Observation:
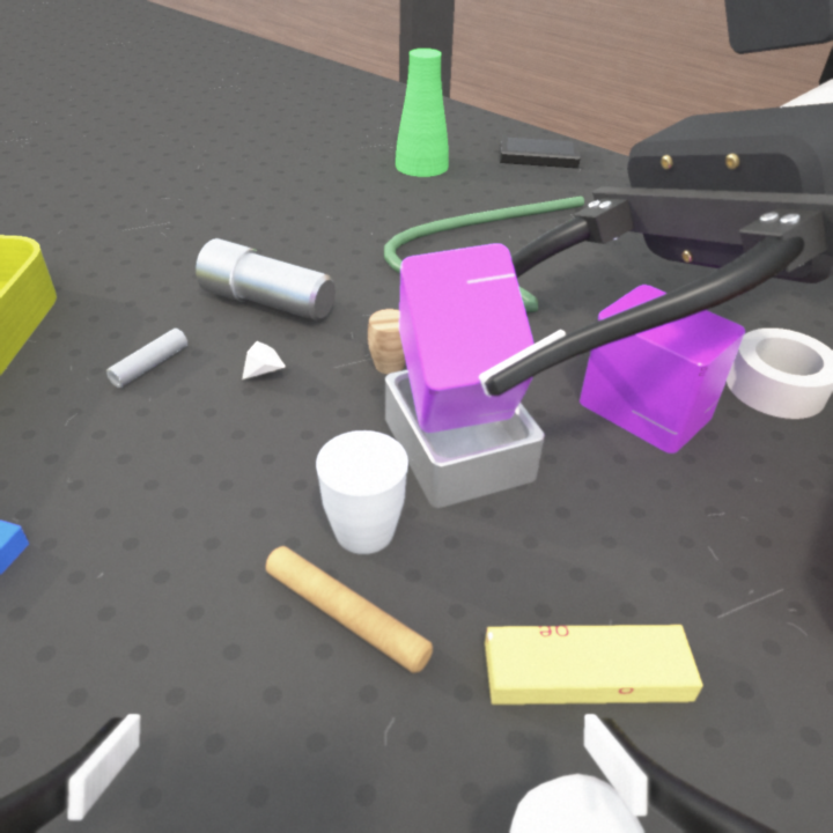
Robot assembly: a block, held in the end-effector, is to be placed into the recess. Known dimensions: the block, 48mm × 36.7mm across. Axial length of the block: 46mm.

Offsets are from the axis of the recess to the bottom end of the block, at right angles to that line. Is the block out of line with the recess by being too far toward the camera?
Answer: No
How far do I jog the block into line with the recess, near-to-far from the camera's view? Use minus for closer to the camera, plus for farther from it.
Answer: -4.4 mm
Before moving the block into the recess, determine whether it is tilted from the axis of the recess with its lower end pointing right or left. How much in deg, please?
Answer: left, 4°
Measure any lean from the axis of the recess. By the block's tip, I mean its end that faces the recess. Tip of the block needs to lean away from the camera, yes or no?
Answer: No
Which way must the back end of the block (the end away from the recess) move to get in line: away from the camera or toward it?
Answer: Away from the camera
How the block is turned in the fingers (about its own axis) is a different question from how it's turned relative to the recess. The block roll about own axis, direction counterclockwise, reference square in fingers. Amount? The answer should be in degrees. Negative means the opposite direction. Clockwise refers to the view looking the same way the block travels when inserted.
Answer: -20
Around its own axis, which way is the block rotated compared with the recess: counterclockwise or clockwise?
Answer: clockwise
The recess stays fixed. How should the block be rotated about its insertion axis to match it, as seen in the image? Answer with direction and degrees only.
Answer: counterclockwise 9 degrees
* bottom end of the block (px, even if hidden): x=455, y=368
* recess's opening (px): x=461, y=404
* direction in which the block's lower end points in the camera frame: [-0.04, 0.32, 0.95]
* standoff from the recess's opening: 14.3 mm
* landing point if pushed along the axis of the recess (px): x=453, y=396
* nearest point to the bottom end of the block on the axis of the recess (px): x=464, y=375
